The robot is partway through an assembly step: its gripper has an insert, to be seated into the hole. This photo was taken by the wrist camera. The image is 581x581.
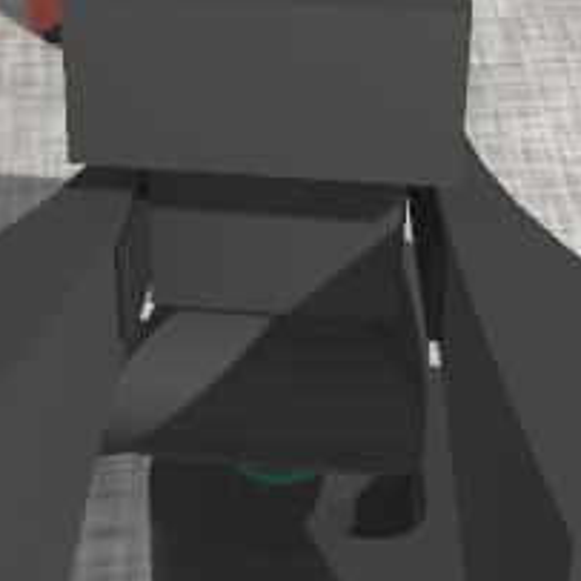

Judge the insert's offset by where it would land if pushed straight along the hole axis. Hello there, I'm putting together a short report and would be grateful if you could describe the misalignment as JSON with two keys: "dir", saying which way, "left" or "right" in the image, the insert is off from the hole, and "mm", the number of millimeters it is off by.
{"dir": "left", "mm": 11.4}
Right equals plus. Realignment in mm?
11.4 mm
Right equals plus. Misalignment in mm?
-11.4 mm
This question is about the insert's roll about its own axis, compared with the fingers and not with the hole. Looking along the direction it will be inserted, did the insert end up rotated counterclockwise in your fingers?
No
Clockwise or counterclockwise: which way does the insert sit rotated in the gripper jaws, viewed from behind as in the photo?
Clockwise
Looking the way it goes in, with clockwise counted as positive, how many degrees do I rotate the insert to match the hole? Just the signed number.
-6
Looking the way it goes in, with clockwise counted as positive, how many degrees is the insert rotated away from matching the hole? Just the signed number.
+6
